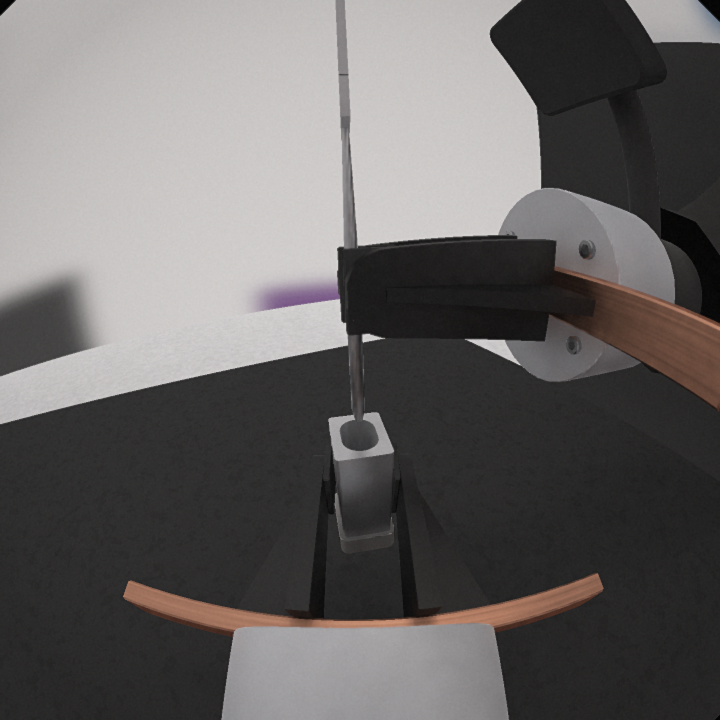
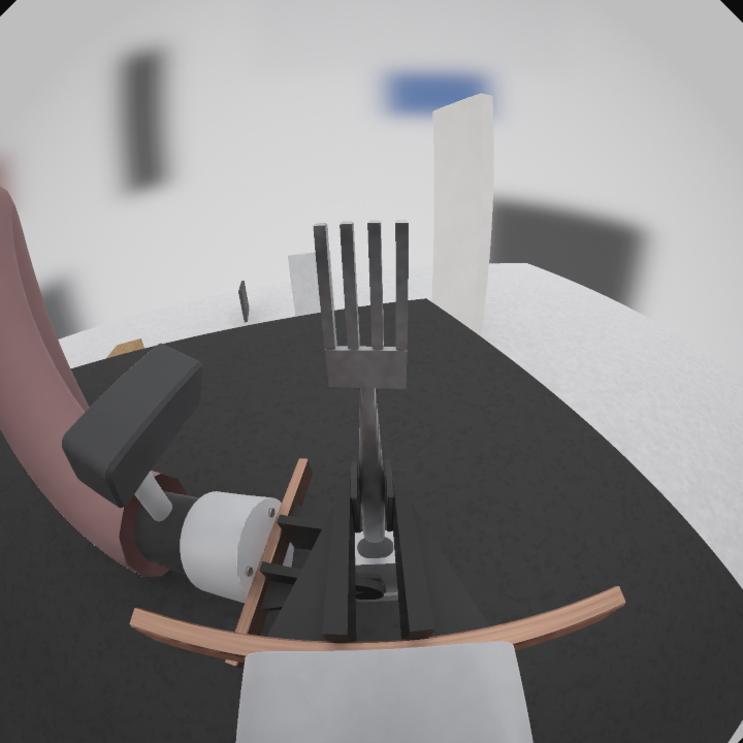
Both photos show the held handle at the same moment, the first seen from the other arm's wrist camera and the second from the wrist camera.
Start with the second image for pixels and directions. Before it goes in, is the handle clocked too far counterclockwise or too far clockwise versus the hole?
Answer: clockwise
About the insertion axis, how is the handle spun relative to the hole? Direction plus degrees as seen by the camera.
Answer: CW 7°
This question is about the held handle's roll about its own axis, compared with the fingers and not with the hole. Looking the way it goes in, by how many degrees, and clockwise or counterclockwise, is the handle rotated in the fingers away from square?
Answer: It's rotated 7° clockwise away from square.
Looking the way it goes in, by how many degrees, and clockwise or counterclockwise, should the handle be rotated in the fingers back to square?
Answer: It should be rotated 7° counterclockwise back to square.
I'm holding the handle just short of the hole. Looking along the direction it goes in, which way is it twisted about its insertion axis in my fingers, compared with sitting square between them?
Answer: Clockwise
